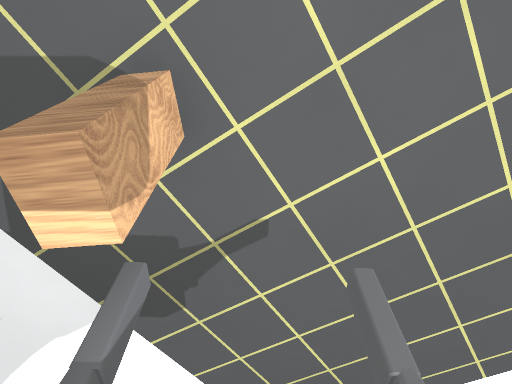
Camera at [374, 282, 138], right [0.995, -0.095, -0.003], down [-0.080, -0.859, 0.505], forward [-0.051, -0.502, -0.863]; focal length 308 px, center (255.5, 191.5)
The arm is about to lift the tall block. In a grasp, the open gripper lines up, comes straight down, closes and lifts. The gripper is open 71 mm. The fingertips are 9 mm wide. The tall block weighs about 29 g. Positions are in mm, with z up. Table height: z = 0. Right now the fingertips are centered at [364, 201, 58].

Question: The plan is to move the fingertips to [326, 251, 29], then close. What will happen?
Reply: It's held firmly, and lifts cleanly.

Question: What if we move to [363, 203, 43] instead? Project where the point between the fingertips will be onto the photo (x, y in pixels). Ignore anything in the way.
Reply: [249, 243]

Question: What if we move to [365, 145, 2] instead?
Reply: [263, 273]
